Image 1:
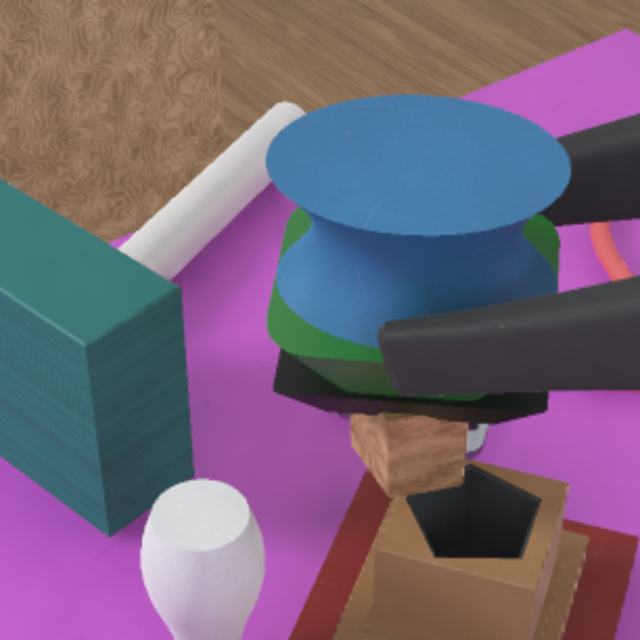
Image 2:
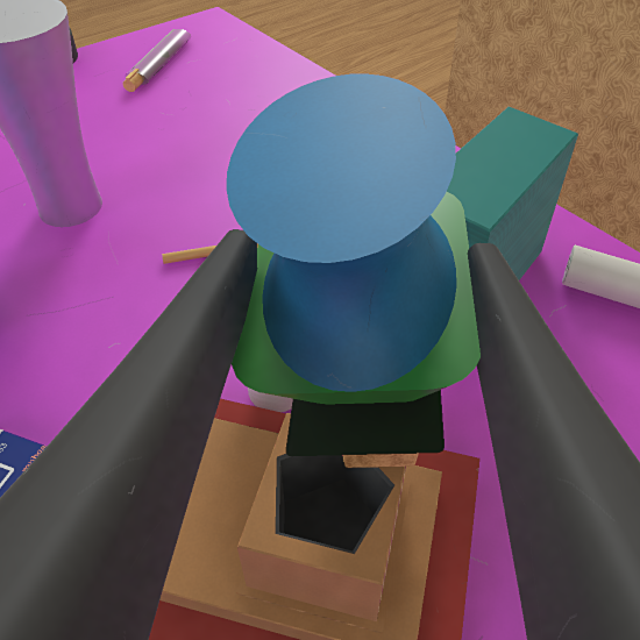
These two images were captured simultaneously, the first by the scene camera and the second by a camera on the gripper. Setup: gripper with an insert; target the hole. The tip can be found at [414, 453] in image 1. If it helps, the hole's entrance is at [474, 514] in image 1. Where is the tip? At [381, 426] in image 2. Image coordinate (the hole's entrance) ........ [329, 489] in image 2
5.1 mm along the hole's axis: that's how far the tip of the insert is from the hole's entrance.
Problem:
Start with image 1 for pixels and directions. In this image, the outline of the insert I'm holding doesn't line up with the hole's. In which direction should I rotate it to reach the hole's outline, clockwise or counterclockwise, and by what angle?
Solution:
Clockwise, 11°.

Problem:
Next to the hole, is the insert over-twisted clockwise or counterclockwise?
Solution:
counterclockwise

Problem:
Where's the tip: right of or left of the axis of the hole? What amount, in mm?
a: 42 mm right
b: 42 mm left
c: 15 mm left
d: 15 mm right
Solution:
c

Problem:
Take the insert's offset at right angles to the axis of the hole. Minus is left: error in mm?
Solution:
-15 mm

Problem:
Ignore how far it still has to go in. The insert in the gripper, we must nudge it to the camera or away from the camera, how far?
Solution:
To the camera, 13 mm.

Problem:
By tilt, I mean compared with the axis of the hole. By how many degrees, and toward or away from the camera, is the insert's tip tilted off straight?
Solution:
8 degrees, away from the camera.

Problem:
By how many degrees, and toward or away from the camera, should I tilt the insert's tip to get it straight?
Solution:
8 degrees, toward the camera.

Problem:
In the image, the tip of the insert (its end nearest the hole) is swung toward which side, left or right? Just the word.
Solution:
right
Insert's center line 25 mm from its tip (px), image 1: [414, 383]
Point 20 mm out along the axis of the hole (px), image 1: [481, 451]
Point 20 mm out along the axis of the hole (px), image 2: [329, 450]
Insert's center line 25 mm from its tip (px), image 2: [373, 369]
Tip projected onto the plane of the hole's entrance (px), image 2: [380, 436]
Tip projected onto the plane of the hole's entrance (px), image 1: [413, 469]

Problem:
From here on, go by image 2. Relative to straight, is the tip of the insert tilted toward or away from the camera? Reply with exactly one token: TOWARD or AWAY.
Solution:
TOWARD
